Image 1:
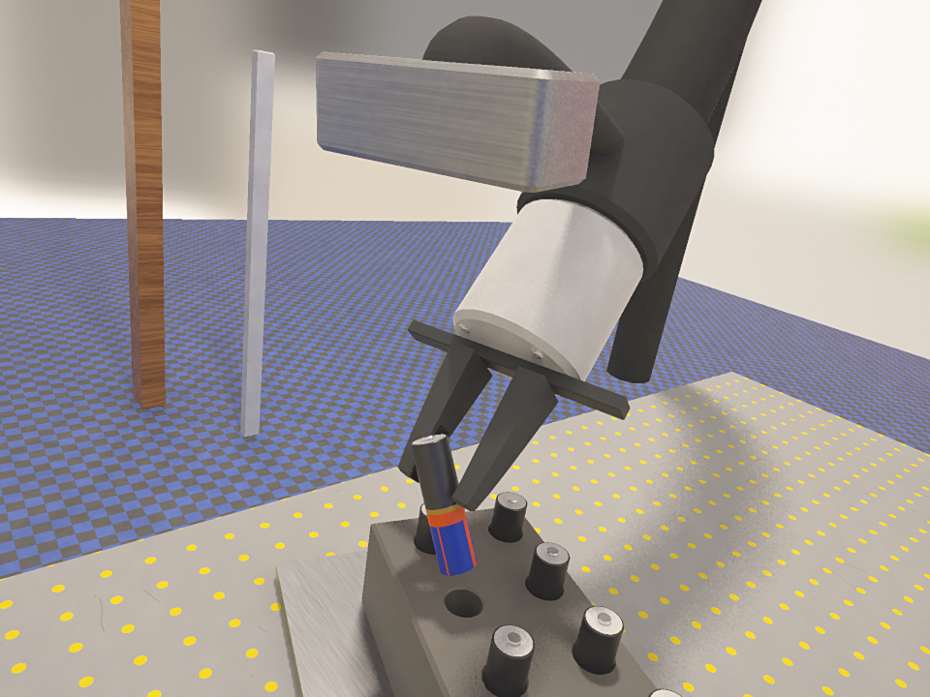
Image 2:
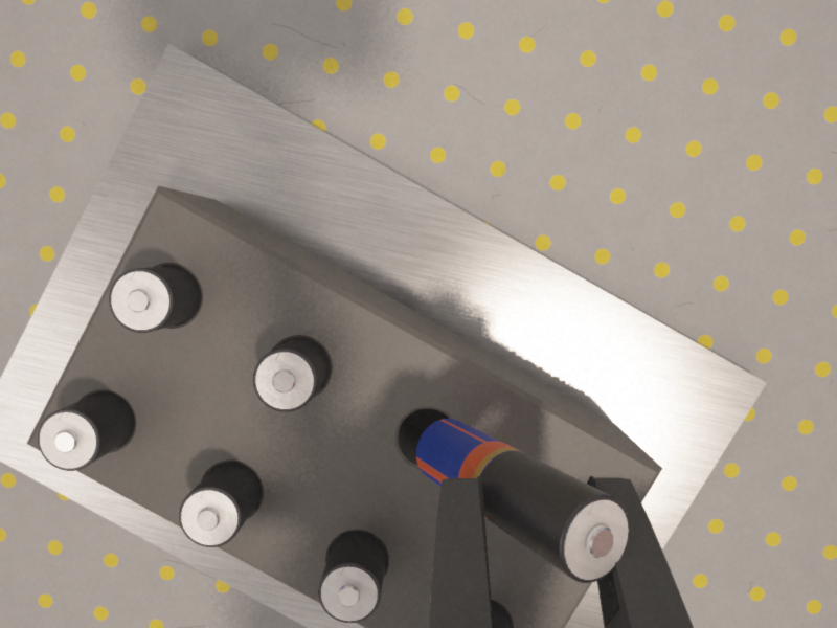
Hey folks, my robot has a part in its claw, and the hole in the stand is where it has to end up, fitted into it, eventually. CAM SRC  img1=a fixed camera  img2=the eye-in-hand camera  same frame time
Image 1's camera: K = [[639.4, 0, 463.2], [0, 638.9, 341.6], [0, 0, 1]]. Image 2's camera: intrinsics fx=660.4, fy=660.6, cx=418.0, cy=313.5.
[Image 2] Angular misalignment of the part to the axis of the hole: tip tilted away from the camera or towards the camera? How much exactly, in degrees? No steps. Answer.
Towards, 2 deg

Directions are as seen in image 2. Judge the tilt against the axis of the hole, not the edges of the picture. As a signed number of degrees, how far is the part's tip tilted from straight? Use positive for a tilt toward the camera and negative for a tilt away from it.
+2°

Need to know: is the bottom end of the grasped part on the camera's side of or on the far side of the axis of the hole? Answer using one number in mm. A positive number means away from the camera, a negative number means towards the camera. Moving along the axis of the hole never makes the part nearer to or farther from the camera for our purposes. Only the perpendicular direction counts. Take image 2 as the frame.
-1.9

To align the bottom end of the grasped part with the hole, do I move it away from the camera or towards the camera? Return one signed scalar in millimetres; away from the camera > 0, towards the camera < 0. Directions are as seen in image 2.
1.9

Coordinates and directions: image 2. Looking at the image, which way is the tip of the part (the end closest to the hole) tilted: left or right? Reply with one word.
left

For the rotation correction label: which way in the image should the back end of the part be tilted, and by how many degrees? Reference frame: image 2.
Left, 28°

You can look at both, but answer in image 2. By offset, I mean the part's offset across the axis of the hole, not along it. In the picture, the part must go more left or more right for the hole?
More left

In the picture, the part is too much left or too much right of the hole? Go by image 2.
Too much right
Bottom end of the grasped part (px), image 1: (458, 567)
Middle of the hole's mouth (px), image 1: (463, 601)
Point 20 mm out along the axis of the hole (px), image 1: (471, 559)
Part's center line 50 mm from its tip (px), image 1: (428, 439)
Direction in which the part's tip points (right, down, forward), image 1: [0.22, 0.97, 0.04]
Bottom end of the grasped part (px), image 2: (444, 449)
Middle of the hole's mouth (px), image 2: (427, 438)
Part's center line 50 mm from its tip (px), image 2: (597, 540)
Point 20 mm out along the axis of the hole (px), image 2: (426, 464)
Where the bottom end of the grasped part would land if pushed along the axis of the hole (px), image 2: (442, 431)
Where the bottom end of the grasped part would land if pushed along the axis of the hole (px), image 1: (453, 598)

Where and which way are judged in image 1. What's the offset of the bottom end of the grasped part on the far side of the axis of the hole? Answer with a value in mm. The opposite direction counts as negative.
0.3

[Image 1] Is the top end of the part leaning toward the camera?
No
